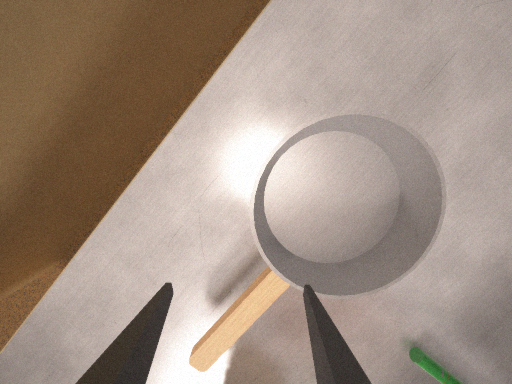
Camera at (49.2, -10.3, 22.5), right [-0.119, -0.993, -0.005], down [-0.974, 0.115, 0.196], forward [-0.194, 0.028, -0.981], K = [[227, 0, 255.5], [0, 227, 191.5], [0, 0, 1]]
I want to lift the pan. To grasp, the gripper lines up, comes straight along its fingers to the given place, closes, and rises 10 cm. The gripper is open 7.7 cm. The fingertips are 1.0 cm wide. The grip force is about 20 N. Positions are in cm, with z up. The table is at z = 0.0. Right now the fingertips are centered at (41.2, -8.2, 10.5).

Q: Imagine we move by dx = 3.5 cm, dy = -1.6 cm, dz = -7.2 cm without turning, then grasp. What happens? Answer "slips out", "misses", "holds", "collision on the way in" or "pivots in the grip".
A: pivots in the grip

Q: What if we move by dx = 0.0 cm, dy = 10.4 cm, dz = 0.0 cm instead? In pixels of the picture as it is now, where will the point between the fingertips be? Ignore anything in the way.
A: (66, 306)

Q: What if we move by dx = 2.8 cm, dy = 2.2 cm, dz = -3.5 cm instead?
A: (206, 227)

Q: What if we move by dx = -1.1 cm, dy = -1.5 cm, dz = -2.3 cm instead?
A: (264, 279)
